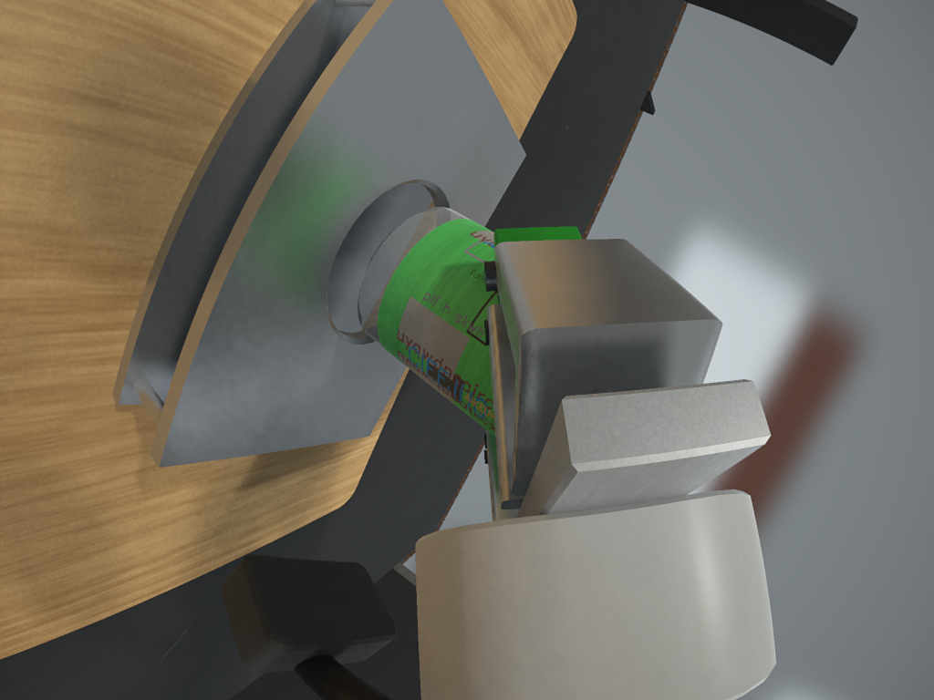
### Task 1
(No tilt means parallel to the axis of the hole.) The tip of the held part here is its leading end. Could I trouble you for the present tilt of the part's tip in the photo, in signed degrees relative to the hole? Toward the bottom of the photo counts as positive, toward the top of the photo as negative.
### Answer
-4°
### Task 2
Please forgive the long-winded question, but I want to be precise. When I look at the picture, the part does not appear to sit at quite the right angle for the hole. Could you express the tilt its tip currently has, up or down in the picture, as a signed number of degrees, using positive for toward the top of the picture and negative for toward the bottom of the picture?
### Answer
+4°
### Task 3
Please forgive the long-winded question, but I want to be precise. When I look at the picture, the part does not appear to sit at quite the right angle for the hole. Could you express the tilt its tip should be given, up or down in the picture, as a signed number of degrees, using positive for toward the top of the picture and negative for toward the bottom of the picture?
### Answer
-4°
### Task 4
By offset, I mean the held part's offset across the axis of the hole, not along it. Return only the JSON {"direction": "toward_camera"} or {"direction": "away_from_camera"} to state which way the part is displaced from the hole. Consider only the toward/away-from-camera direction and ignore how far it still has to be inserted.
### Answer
{"direction": "away_from_camera"}
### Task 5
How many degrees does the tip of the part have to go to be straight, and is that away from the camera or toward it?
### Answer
3°, toward the camera
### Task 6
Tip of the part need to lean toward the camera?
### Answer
Yes
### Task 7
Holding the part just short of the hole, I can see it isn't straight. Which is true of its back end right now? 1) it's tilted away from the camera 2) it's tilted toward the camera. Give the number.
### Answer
2
